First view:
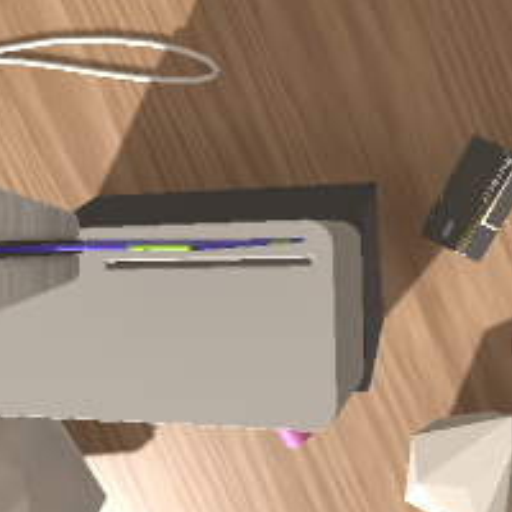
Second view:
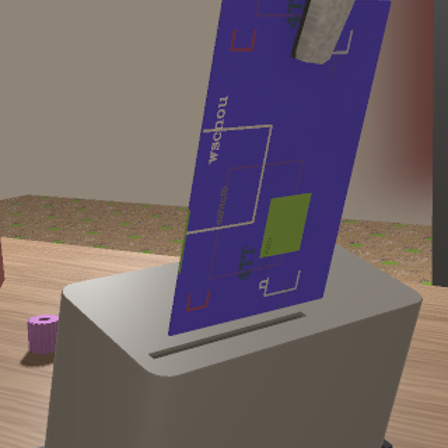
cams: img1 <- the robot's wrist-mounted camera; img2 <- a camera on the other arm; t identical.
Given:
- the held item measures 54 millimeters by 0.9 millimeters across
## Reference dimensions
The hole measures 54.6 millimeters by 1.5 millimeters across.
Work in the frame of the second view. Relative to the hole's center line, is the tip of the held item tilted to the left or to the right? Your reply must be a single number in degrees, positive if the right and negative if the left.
0
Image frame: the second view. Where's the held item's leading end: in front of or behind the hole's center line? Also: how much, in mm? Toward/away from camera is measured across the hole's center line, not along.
4 mm in front
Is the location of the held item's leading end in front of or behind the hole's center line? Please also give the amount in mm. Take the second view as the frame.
4 mm in front
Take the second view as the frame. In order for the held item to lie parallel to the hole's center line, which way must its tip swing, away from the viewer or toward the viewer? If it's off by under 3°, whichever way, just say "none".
none
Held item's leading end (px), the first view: (194, 240)
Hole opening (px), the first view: (204, 262)
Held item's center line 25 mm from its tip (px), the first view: (159, 242)
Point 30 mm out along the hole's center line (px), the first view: (164, 268)
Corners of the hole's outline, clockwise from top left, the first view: (109, 261), (307, 257), (307, 264), (109, 267)
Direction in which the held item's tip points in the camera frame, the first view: [0.34, -0.03, 0.94]
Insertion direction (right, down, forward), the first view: [0.34, -0.03, 0.94]
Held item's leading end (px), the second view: (250, 315)
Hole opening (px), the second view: (232, 333)
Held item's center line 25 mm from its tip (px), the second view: (266, 232)
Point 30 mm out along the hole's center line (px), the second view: (251, 236)
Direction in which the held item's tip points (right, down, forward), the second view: [-0.16, 0.92, 0.37]
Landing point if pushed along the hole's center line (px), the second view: (244, 344)
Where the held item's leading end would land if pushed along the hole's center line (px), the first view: (205, 240)
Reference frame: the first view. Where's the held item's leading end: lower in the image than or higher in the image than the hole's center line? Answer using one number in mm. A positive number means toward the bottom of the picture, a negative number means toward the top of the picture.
-6
